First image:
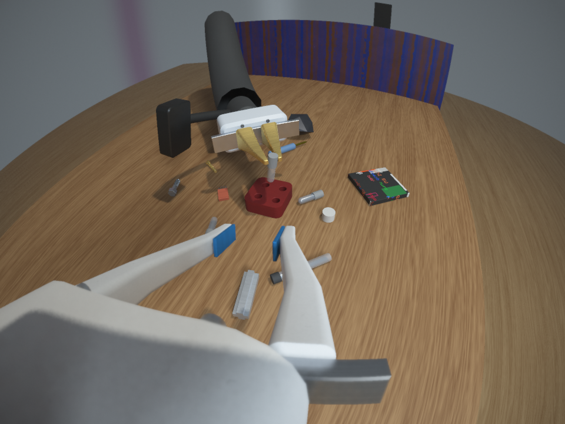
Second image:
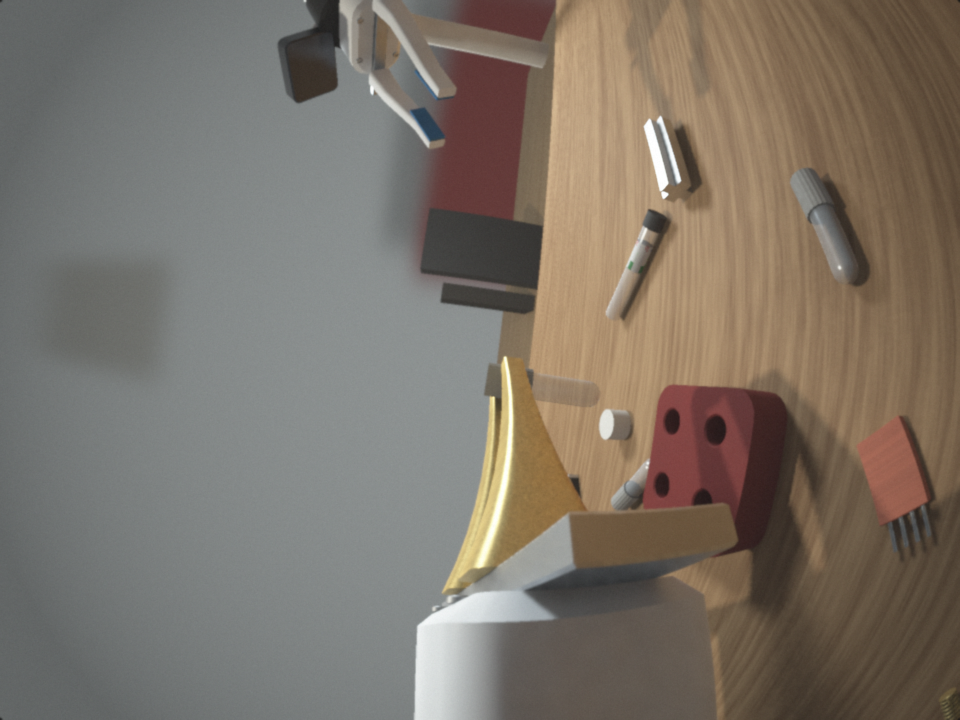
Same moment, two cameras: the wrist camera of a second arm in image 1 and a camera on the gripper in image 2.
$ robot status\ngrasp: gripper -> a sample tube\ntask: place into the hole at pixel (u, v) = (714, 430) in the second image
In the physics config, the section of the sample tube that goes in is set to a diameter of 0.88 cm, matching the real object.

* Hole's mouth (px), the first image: (258, 195)
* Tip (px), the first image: (270, 181)
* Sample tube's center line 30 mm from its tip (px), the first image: (272, 161)
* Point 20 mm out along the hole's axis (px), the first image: (256, 183)
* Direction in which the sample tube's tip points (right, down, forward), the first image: [-0.10, 0.65, 0.75]
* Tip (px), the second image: (599, 396)
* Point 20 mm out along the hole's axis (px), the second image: (669, 428)
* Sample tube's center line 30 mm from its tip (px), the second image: (512, 383)
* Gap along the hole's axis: 34.4 mm
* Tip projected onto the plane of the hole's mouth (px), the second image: (678, 403)
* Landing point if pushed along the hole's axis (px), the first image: (271, 203)

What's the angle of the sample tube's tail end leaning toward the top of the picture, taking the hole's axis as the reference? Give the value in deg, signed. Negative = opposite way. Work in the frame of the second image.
3

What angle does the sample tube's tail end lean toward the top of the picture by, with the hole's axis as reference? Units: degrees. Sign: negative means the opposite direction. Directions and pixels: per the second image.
3

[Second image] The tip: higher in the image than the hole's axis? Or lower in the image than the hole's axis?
Higher

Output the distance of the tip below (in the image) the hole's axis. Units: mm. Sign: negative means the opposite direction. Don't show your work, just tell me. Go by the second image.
-8.8

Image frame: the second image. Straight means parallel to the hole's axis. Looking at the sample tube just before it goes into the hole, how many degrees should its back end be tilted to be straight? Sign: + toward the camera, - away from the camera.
+9°

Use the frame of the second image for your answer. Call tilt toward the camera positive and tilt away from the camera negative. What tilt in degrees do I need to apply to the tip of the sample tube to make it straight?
-9°

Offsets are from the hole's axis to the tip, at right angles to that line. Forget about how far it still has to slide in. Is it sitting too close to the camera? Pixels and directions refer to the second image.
No

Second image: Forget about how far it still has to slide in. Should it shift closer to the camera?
Yes

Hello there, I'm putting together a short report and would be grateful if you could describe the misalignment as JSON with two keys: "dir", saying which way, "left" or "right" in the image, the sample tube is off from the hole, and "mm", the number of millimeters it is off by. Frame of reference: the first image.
{"dir": "right", "mm": 16.4}

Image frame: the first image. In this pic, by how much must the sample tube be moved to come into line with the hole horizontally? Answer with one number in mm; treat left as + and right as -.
+16.4 mm
